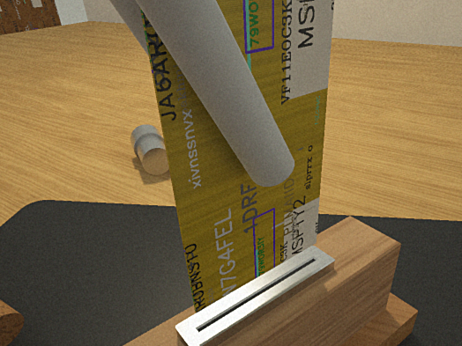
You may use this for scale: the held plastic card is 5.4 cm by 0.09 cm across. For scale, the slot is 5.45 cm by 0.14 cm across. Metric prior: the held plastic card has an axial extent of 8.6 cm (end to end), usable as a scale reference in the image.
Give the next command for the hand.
It's lined up and straight, so slide it straight in.
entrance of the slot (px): [262, 290]
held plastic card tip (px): [261, 274]
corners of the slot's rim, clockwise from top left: [199, 326], [311, 258], [314, 259], [201, 329]
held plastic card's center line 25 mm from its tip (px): [259, 216]
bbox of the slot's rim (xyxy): [199, 258, 314, 329]
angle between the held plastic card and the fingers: 28°
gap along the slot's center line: 7.9 mm
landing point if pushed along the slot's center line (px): [262, 290]
